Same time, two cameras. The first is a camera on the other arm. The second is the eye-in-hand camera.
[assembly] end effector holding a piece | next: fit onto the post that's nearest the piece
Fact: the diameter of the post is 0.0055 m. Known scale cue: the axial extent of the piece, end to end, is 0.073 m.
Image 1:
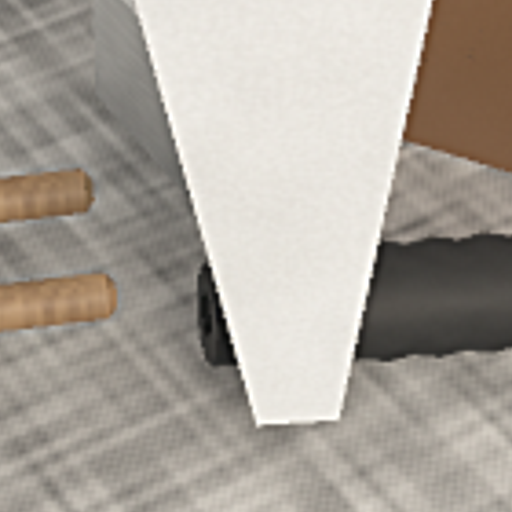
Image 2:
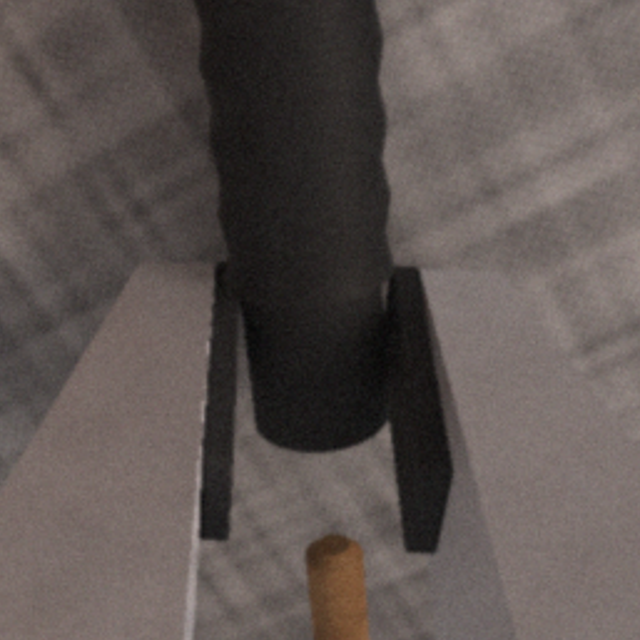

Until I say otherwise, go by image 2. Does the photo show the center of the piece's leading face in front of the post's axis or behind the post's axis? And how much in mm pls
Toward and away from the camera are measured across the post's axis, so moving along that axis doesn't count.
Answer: 5 mm behind
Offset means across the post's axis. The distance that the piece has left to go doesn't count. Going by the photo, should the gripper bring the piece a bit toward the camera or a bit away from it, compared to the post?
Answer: A bit toward the camera, 5 mm.
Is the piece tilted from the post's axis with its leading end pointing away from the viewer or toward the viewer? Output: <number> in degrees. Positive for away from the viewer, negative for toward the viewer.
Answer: -3
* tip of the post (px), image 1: (115, 294)
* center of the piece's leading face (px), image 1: (206, 315)
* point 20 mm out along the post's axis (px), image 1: (286, 274)
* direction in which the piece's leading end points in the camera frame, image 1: [-0.99, 0.08, -0.12]
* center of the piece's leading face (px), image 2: (321, 419)
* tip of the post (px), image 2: (333, 544)
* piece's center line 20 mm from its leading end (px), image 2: (304, 219)
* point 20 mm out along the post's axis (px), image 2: (317, 365)
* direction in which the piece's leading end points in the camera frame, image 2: [0.18, 0.85, 0.49]
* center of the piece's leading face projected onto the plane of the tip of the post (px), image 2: (328, 510)
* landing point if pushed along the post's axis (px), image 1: (115, 325)
